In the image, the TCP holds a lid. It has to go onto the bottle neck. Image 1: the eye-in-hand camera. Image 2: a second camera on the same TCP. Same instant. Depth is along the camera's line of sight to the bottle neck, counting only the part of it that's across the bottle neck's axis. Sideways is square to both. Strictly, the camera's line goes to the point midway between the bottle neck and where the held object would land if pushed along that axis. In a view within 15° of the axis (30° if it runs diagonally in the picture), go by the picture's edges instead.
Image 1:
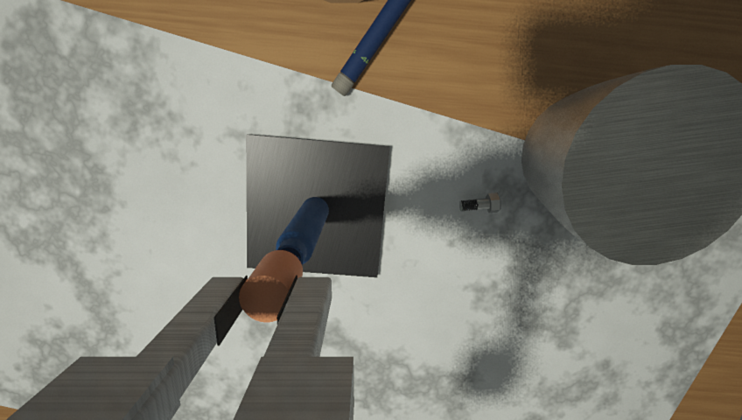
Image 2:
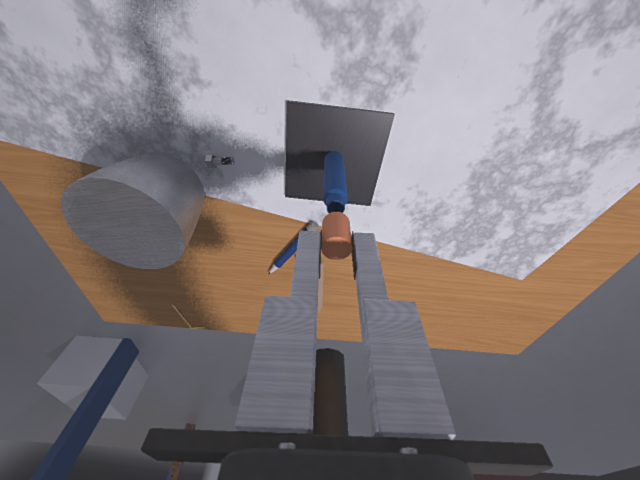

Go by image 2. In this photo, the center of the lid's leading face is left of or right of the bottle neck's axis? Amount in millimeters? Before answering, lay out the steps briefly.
Leading end at (335, 223), bottle neck at (335, 208)
Gap along the axis ≈ 17.0 mm
Pushed straight on, it lands at (335, 209)
Its miss has a component of 0.3 px left
Scale that way ≈ 1.35 px/mm
Offset = 0.3 / 1.35 = 0.2 mm
Answer: 0.2 mm left

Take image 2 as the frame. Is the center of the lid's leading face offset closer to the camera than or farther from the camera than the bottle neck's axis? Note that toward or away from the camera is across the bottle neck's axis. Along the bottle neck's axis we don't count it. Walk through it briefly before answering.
Image 2: leading end at (335, 223), bottle neck at (335, 208)
Image 1: leading end at (281, 270), bottle neck at (289, 258)
Let g be the gap along the axis, d the offset away from image 2's camera, and s the offset to the right in image 2
s ≈ -0.2 mm
In image 2 it looks 10.2 mm out along the axis: 0.53 g + 0.85 d = 10.2
In image 1 it looks 6.1 mm out along the axis: 0.42 g - 0.75 d + 0.51 s = 6.1
Solving: g = 17.1 mm, d = 1.3 mm
Answer: farther
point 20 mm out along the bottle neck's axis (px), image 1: (279, 276)
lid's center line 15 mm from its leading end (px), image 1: (272, 285)
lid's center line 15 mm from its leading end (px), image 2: (336, 236)
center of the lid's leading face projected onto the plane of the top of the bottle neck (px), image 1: (289, 255)
